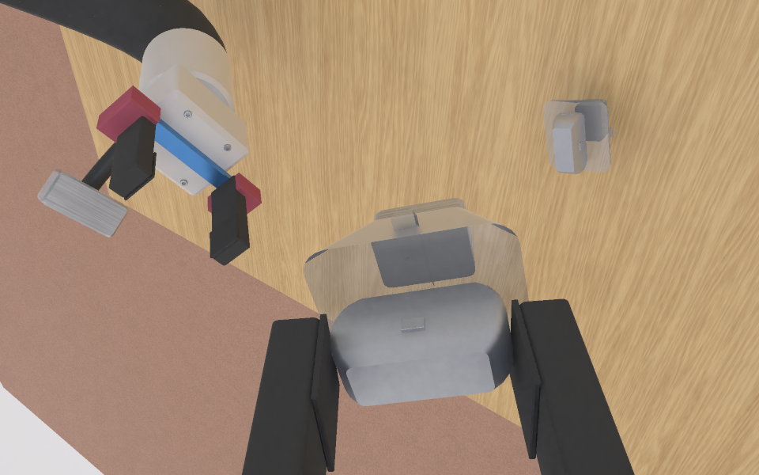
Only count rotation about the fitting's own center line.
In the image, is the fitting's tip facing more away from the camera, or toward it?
Away

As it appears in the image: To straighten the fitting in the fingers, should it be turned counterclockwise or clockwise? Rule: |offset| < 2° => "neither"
Clockwise
